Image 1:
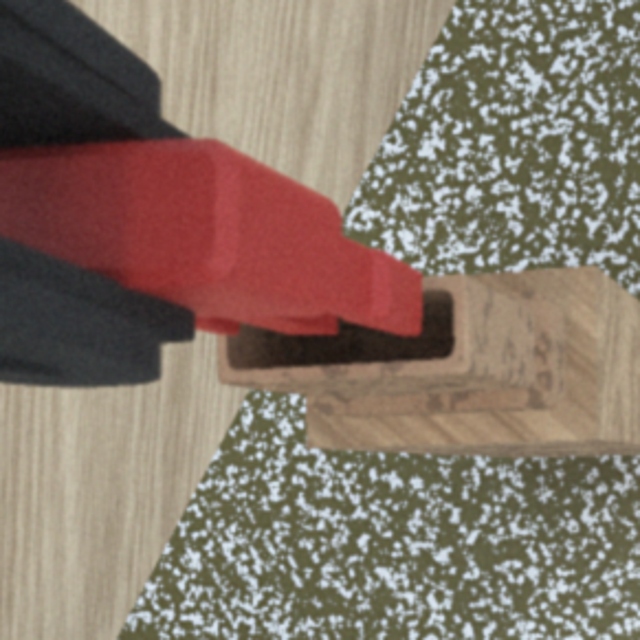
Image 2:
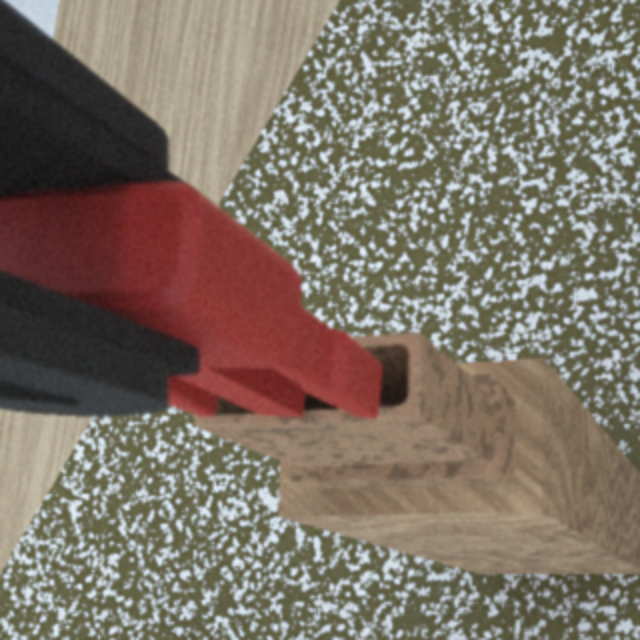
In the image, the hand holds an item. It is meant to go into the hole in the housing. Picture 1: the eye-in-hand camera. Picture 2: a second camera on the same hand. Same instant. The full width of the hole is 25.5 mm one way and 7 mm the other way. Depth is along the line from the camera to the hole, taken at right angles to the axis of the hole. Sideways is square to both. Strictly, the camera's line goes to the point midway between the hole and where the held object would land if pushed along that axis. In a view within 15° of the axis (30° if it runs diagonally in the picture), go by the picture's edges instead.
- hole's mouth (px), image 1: (336, 330)
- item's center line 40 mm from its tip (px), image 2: (56, 266)
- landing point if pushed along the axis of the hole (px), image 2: (303, 399)
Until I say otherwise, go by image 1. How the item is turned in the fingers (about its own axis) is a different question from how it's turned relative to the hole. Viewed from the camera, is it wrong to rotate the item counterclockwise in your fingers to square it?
No
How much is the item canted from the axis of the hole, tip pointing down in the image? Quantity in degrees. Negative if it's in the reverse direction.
0.0
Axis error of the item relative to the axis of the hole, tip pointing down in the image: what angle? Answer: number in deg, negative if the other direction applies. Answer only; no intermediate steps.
0.0
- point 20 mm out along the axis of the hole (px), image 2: (216, 330)
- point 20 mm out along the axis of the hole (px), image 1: (245, 305)
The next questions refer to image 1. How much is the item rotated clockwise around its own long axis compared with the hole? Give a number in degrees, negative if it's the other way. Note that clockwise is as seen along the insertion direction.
+3.2
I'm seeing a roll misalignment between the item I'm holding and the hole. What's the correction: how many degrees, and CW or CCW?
3.2° CCW
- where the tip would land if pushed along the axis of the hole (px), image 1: (335, 309)
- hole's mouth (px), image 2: (303, 380)
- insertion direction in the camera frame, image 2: [0.31, 0.07, 0.95]
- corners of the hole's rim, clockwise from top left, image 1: (224, 304), (453, 287), (455, 358), (227, 371)
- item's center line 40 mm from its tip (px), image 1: (74, 227)
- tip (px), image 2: (287, 390)
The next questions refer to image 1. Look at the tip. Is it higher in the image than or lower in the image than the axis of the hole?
higher
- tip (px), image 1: (317, 304)
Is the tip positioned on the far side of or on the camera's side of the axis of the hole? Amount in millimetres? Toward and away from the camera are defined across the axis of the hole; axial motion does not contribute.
far side, 0.8 mm
